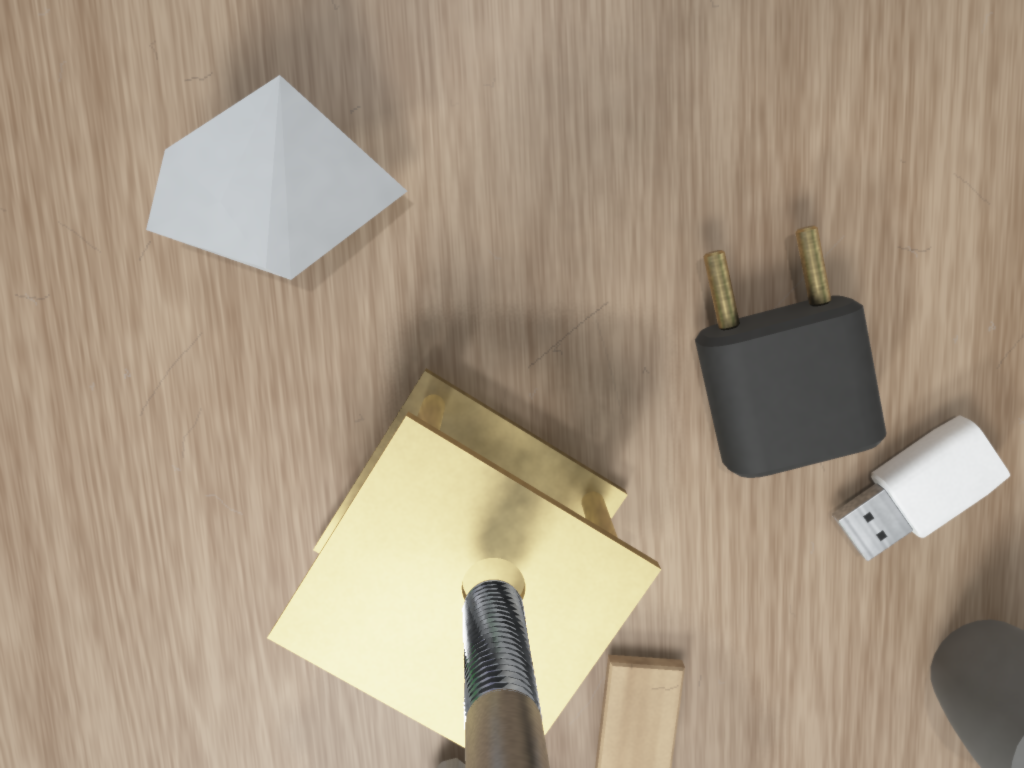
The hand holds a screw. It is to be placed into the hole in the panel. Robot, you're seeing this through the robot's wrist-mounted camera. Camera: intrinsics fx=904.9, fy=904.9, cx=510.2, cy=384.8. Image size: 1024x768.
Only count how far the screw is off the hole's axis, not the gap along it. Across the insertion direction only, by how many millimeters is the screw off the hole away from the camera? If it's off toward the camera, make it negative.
-1.5 mm

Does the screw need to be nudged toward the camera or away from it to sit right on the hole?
Away from it

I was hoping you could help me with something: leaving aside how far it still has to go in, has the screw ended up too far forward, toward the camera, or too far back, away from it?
forward

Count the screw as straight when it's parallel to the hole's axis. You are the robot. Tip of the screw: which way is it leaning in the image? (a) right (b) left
b
